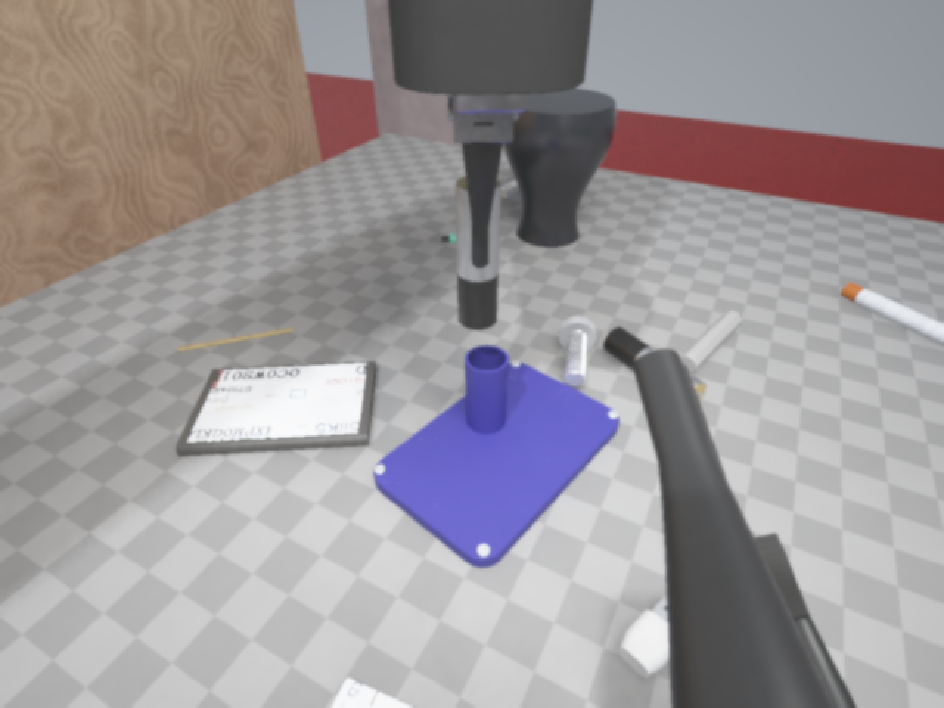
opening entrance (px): (487, 358)
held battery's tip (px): (477, 319)
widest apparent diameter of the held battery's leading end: 39 px
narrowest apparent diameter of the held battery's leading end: 22 px
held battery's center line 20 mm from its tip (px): (477, 282)
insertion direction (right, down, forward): [0.00, 0.79, 0.62]
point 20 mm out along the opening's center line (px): (487, 324)
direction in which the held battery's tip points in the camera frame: [0.00, 0.79, 0.62]
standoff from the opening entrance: 22.8 mm
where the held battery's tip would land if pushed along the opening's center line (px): (477, 358)
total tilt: 0 deg
